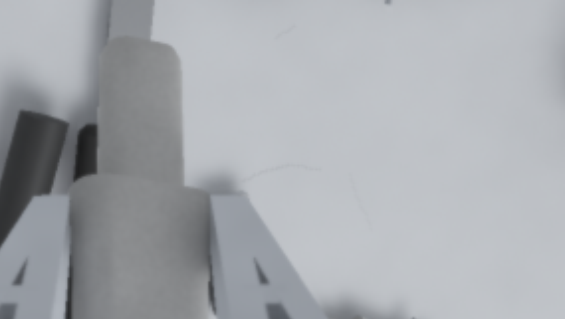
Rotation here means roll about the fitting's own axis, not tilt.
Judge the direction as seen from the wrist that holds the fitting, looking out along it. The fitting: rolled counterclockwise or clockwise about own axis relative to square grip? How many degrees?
Clockwise, 21 degrees

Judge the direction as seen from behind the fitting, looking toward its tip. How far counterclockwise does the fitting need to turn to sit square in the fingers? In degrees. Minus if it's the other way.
21
